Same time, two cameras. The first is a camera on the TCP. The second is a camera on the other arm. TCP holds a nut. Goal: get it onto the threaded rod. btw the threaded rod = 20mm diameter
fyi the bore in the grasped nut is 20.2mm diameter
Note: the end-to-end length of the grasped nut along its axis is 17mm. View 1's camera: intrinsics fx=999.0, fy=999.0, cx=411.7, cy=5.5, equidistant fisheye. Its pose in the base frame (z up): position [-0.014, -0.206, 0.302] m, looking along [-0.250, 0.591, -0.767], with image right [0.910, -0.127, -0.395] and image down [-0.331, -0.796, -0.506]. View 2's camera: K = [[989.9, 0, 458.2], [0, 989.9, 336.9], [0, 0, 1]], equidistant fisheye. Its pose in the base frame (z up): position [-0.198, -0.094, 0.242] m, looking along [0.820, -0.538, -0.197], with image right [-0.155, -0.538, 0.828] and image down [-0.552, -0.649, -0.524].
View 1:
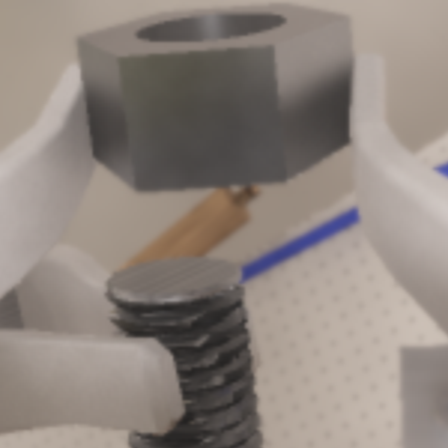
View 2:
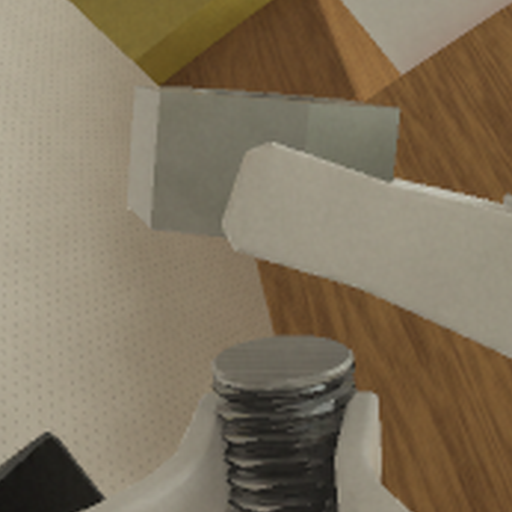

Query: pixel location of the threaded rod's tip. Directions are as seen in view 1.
(173, 274)

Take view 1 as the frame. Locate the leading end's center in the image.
(224, 150)

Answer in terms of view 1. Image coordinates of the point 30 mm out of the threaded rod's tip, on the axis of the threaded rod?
(151, 58)

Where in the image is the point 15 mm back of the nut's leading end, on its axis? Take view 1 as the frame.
(212, 41)

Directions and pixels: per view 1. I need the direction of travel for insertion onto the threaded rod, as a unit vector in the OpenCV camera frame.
[0.07, 1.00, 0.02]

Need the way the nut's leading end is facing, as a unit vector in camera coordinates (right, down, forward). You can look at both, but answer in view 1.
[0.06, 0.98, 0.16]

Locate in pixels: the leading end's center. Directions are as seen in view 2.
(253, 220)

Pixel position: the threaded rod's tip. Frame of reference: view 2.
(281, 356)

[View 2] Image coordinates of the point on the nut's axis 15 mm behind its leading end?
(262, 110)

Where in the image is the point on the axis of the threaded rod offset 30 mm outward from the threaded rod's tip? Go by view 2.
(268, 130)

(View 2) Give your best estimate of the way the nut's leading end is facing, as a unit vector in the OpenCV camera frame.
[-0.11, 0.96, 0.25]

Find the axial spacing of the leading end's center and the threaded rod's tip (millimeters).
17 mm

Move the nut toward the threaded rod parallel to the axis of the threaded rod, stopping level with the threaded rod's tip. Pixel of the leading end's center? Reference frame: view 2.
(261, 338)

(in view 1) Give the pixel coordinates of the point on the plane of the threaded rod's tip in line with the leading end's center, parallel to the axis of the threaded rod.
(236, 270)

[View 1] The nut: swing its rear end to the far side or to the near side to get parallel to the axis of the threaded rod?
far side

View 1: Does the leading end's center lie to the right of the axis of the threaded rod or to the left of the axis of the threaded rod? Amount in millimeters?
right, 9 mm

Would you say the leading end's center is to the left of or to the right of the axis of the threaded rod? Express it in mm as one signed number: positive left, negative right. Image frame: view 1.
-9
